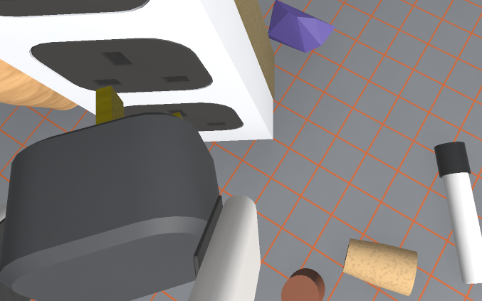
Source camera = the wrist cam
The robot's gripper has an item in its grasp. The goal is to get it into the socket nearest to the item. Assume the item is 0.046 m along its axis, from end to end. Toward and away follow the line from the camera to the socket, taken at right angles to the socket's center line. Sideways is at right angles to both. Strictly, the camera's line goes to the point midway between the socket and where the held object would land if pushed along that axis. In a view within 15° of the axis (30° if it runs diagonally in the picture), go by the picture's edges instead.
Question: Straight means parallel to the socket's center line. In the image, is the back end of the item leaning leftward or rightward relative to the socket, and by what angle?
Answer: Rightward, 7°
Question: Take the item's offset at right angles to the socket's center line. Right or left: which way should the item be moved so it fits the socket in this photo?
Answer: right
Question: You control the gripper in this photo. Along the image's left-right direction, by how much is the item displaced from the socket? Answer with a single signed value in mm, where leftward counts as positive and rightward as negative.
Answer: +0.8 mm
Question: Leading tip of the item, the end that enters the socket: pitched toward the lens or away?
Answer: Away
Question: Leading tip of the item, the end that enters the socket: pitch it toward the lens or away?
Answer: Toward the lens
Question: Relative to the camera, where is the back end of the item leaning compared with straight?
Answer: Toward the camera
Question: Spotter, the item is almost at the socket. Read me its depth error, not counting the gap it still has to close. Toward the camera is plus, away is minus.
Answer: +1.8 mm
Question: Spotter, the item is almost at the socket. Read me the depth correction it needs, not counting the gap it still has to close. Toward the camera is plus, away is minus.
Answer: -1.8 mm
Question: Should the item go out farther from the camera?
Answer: Yes
